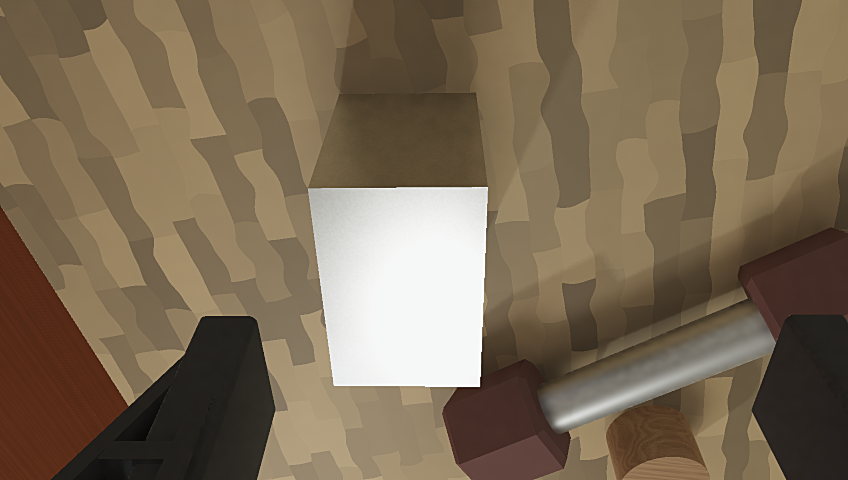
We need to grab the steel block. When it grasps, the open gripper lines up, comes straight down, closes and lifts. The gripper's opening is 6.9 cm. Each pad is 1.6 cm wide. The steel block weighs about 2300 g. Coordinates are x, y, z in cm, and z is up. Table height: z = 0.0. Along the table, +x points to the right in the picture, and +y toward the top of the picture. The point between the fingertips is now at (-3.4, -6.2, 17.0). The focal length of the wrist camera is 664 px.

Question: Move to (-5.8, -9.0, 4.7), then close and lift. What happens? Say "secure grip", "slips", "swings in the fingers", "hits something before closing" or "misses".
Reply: swings in the fingers
